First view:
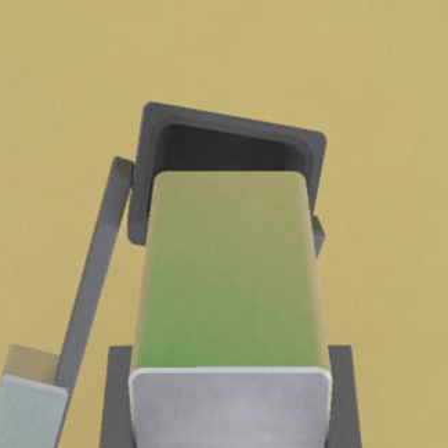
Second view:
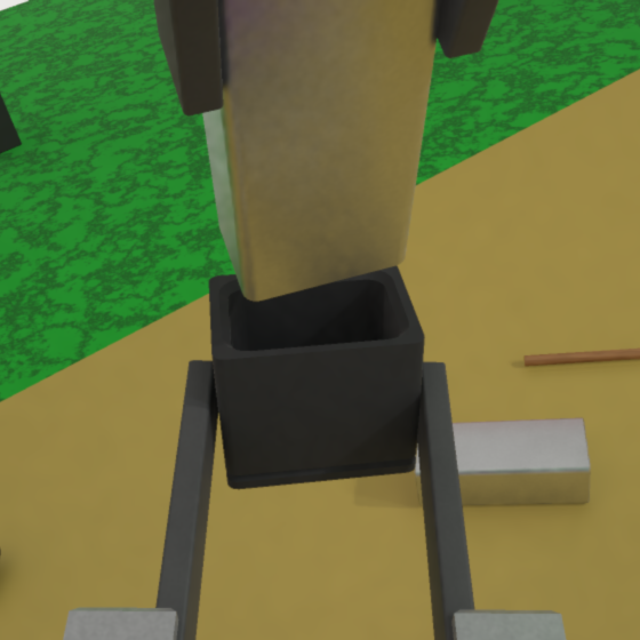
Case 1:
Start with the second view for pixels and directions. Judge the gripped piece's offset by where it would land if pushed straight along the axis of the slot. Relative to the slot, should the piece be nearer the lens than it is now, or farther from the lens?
Farther
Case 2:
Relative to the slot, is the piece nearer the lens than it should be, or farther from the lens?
Nearer
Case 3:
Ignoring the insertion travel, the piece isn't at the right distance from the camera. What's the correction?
Move it farther from the camera.
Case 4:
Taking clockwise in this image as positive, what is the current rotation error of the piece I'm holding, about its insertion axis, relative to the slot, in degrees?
-10.9°
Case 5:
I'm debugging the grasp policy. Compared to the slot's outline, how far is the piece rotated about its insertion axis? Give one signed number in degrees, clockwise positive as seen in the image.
-10.9°
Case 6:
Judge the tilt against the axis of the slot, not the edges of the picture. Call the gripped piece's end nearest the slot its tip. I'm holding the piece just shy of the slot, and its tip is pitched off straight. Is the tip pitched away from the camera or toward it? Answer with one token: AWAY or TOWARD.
AWAY
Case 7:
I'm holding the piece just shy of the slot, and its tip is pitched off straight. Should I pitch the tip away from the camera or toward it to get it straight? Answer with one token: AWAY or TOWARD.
TOWARD
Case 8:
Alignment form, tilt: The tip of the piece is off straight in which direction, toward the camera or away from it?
The tip is off straight by 21.9° away from the camera.
